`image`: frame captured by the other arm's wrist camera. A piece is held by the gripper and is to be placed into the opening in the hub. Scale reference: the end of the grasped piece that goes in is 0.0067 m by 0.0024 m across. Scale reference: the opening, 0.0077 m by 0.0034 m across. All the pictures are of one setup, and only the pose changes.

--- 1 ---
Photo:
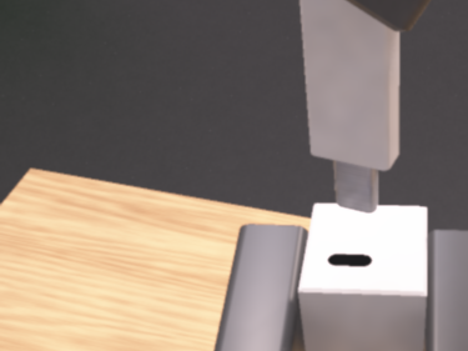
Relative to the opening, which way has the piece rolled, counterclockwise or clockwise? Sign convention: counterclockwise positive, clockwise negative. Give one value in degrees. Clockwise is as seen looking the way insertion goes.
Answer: -17
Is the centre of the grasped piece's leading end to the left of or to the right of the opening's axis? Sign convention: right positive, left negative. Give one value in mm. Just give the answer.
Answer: 1
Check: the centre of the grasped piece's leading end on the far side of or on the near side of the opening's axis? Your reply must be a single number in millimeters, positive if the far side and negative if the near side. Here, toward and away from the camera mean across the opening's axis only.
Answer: 0
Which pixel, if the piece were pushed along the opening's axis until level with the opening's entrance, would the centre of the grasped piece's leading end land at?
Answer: [358, 260]

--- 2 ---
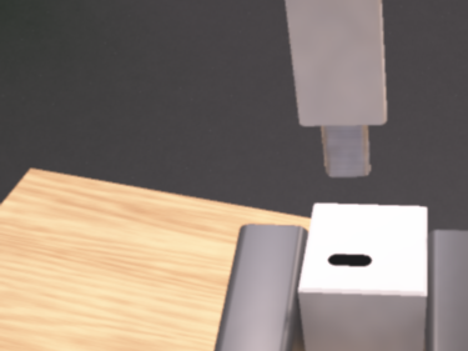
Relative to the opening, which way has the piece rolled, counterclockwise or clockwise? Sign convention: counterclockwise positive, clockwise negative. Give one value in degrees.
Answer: 2
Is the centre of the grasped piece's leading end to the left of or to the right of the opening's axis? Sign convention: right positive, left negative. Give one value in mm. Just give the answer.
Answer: 0
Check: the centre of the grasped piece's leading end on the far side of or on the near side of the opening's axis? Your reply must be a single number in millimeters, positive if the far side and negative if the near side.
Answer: 2
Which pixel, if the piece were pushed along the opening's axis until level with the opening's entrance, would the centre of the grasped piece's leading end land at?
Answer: [351, 252]

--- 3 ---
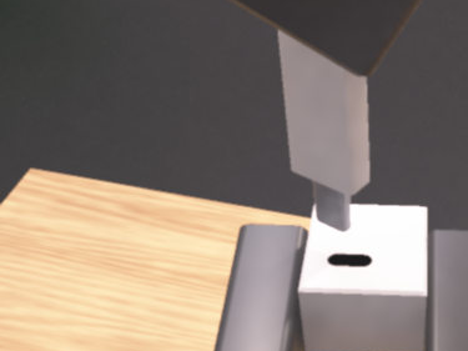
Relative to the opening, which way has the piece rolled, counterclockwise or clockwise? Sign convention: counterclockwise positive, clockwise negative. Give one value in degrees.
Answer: -32
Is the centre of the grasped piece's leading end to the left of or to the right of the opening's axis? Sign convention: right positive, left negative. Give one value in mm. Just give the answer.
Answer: -2
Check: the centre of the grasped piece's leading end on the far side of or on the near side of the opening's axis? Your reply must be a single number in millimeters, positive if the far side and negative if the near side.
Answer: 5
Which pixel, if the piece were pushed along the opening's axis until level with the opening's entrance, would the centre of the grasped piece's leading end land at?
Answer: [334, 243]

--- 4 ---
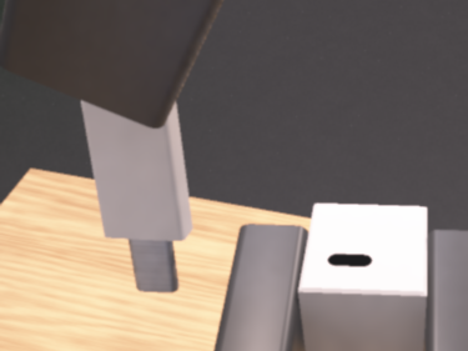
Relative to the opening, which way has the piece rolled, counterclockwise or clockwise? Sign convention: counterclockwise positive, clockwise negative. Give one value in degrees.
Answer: -1
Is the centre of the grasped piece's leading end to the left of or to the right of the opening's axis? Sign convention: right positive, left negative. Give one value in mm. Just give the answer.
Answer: -31
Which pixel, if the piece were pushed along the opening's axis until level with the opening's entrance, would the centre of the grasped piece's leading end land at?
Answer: [158, 291]

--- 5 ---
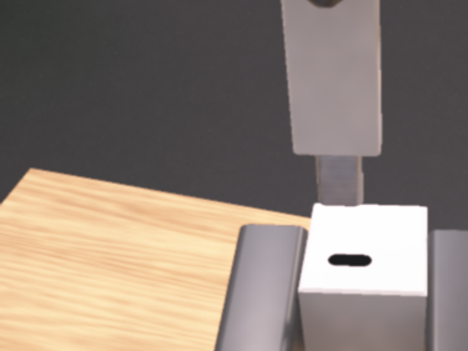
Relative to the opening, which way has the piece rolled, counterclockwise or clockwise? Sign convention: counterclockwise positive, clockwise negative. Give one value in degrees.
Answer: 0
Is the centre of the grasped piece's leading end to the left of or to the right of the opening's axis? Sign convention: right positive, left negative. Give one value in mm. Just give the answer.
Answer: -1
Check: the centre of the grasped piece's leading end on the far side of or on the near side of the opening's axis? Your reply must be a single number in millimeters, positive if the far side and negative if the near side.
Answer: -2
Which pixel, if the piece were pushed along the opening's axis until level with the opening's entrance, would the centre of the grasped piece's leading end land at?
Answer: [344, 267]

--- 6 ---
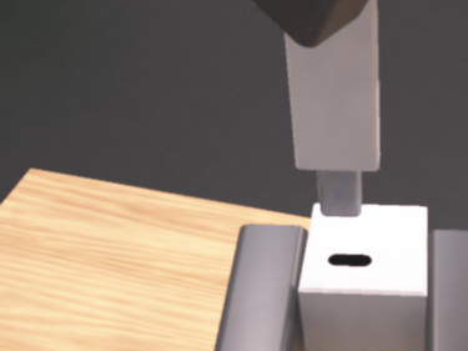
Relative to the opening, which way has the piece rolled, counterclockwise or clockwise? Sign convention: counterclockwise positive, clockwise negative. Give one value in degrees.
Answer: 0
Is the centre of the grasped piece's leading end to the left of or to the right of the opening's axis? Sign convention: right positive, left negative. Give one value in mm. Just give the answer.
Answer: -1
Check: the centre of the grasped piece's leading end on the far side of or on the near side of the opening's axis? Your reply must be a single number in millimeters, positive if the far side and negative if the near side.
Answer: 1
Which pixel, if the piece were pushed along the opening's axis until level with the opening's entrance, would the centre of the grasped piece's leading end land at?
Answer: [343, 256]

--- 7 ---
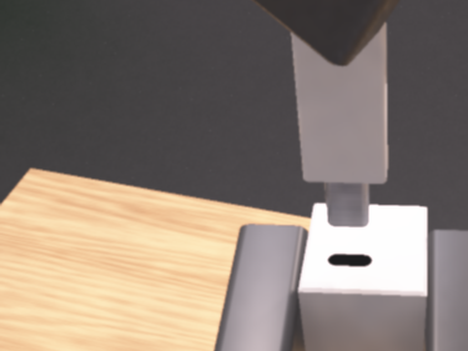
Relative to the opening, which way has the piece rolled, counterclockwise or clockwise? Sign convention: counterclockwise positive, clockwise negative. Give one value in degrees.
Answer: 0
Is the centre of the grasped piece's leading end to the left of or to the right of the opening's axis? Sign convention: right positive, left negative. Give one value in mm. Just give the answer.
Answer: 0
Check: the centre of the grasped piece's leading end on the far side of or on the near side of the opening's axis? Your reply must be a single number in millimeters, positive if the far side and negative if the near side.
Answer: 0
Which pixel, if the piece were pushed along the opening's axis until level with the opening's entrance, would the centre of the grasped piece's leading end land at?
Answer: [350, 261]
